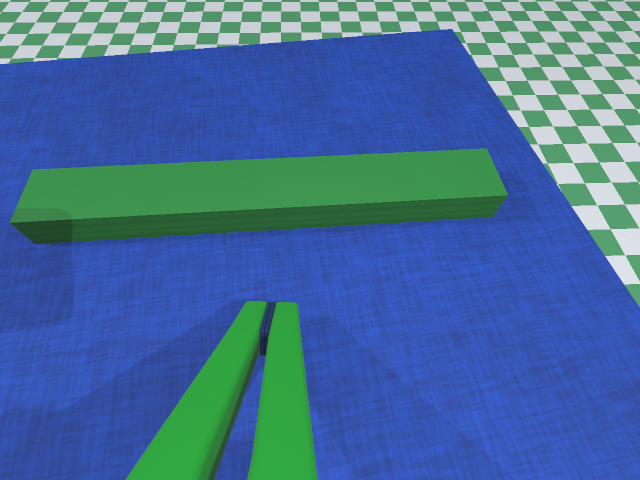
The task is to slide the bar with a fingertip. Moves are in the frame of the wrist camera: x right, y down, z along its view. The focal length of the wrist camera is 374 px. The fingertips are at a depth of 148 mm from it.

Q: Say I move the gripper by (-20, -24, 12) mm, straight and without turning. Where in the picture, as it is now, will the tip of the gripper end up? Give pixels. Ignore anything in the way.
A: (228, 251)

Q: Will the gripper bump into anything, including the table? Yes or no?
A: No

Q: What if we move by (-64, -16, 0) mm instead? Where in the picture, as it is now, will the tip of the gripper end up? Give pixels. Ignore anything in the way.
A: (108, 273)

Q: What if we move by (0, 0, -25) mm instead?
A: (262, 328)
